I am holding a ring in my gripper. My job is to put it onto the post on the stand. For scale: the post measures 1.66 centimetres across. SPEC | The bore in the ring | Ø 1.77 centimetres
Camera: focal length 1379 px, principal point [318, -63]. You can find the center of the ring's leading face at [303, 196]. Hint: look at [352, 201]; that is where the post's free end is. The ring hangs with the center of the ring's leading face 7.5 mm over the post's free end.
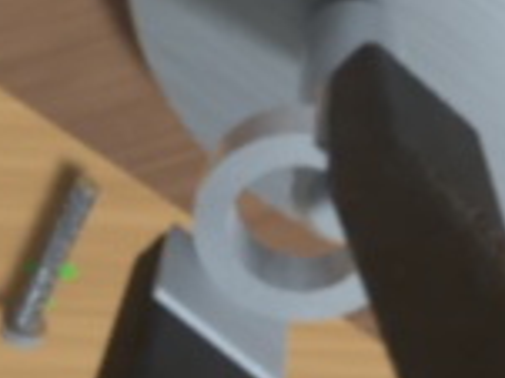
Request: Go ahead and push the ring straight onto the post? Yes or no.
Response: No. Swing the ring's tail end 2° away from the camera, pivoting on its leading end. Shift the ring 6.4 mm right and 5.3 mm away from the camera. Then slide it straight on.
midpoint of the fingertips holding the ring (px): [302, 202]
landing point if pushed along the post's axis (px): [305, 165]
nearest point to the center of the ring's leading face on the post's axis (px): [353, 233]
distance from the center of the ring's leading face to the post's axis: 8.3 mm
